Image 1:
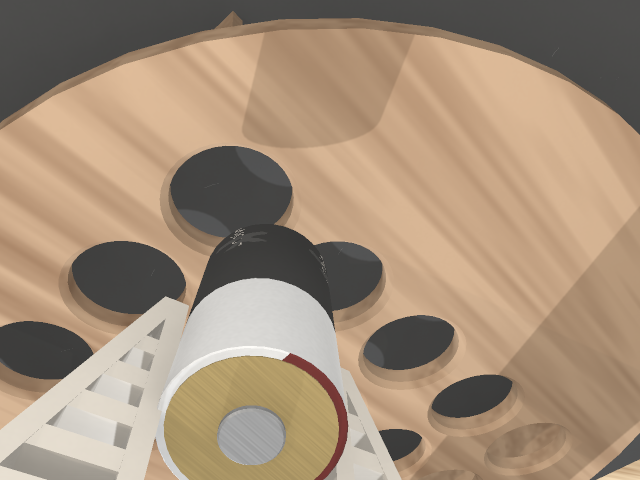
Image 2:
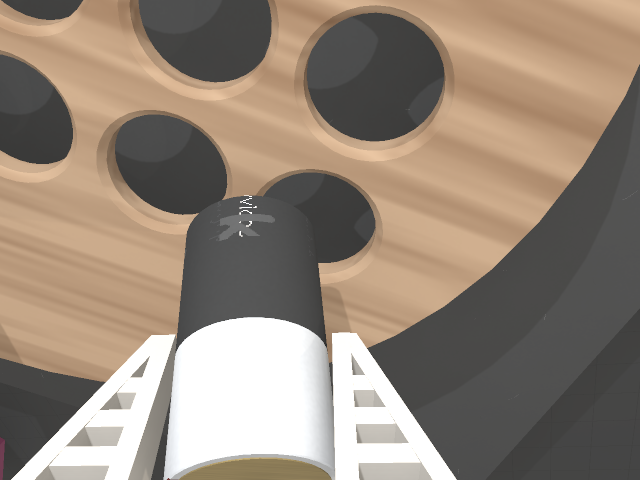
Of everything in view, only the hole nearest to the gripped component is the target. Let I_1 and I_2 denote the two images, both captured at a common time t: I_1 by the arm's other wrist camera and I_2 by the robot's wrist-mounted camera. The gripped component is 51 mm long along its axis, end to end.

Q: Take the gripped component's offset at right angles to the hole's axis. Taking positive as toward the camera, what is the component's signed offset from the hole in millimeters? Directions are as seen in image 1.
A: -10.1 mm

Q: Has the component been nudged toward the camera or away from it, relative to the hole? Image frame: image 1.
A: Away from it

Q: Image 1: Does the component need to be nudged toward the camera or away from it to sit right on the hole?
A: Toward it

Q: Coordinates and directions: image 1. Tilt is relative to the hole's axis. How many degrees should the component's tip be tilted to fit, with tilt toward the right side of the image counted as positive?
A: -4.2°

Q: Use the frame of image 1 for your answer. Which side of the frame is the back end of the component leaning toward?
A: Left

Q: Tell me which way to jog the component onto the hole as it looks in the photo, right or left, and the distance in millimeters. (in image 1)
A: Left, 7.2 millimeters

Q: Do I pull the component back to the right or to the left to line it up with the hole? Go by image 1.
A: left

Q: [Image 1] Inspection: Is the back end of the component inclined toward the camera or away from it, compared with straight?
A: The back end is inclined 17.3° toward the camera.

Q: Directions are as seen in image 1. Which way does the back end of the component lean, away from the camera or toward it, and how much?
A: Toward the camera, 17.3 degrees.

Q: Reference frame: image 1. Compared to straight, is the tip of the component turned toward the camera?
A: No
